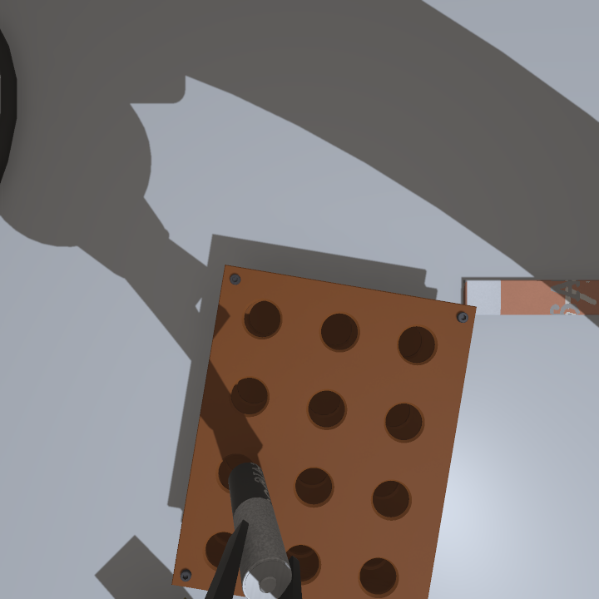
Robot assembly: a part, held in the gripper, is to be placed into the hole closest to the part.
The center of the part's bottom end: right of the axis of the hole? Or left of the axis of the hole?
right
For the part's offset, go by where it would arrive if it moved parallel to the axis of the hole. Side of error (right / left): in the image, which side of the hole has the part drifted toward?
Right
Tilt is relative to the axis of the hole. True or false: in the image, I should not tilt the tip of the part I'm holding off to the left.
True
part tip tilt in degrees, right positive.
-16.4
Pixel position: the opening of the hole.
(236, 474)
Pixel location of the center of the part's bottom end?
(245, 478)
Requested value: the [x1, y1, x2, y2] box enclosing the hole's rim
[217, 455, 254, 492]
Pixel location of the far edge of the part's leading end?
(240, 494)
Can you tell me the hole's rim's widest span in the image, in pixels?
37
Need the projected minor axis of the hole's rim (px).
36
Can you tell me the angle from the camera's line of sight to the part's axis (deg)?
33.3
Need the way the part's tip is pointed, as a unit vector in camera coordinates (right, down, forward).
[-0.25, -0.14, 0.96]
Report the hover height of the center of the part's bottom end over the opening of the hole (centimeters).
0.3
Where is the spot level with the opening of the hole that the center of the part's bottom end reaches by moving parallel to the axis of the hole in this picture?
(247, 474)
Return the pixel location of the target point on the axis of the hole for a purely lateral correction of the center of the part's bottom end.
(234, 477)
